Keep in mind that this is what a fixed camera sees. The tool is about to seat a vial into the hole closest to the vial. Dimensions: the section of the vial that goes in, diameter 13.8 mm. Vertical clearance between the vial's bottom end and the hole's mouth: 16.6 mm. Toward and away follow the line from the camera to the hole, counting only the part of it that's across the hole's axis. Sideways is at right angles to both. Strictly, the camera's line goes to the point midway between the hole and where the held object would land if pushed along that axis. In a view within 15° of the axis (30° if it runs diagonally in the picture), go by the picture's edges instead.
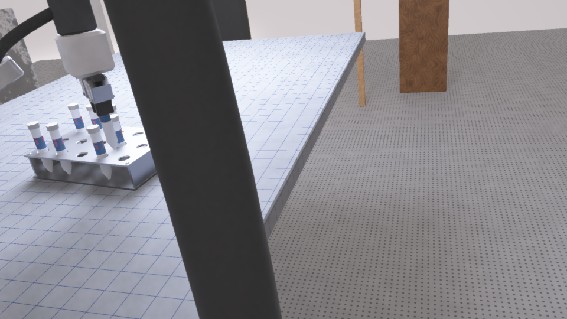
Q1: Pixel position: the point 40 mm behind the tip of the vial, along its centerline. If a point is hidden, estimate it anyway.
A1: [106, 122]
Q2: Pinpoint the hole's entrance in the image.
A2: [123, 158]
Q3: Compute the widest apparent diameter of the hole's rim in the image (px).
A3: 11 px
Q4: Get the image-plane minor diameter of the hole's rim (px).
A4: 4 px
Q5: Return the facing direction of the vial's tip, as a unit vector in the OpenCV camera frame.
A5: [0.14, 0.90, 0.40]
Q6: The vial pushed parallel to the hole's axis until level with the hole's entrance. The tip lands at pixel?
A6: [118, 160]
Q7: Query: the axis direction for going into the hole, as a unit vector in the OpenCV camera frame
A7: [0.12, 0.89, 0.44]
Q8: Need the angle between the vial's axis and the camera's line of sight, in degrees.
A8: 72°
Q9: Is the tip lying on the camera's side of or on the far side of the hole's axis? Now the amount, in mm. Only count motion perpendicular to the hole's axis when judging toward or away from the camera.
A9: Unclear from this view: probably between 16.0 mm to the camera's side and 0.0 mm. I'd look again from closer, or from another side.
